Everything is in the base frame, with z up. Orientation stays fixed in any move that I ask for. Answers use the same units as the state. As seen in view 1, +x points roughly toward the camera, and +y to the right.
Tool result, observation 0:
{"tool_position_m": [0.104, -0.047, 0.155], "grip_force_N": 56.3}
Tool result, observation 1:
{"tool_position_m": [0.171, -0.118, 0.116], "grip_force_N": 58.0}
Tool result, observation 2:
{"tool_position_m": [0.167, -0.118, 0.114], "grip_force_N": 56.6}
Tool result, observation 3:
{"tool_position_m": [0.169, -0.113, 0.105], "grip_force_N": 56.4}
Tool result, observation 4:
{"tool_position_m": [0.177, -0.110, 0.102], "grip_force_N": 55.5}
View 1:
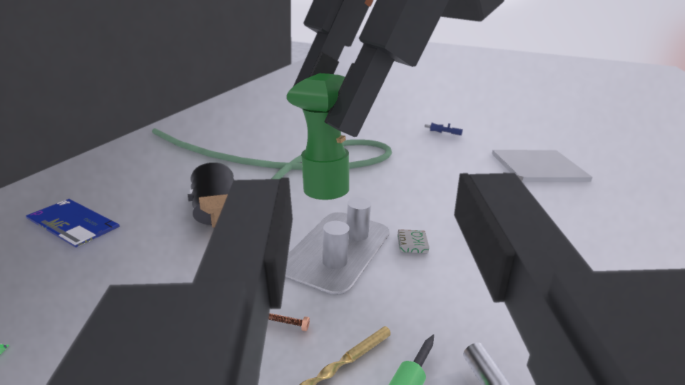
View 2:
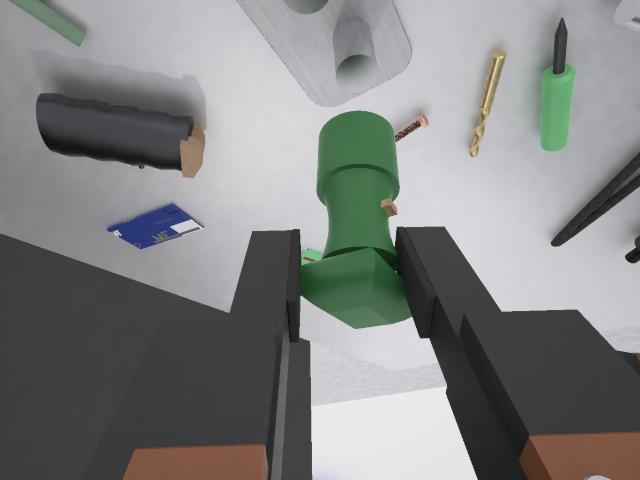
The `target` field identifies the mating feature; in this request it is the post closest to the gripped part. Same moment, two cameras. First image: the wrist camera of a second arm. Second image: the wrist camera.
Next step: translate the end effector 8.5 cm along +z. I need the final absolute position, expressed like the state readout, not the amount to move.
[0.177, -0.110, 0.187]

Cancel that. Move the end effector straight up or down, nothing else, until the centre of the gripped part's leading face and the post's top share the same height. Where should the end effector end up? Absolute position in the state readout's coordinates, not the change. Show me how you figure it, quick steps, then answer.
Now at [0.177, -0.110, 0.102]
Move by [0.000, 0.000, -0.029]
x: 0.177 + 0.000 = 0.177
y: -0.110 + 0.000 = -0.110
z: 0.102 - 0.029 = 0.073
Answer: [0.177, -0.110, 0.073]

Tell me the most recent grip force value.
55.5 N

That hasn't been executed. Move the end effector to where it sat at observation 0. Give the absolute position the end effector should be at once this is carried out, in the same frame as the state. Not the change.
[0.104, -0.047, 0.155]
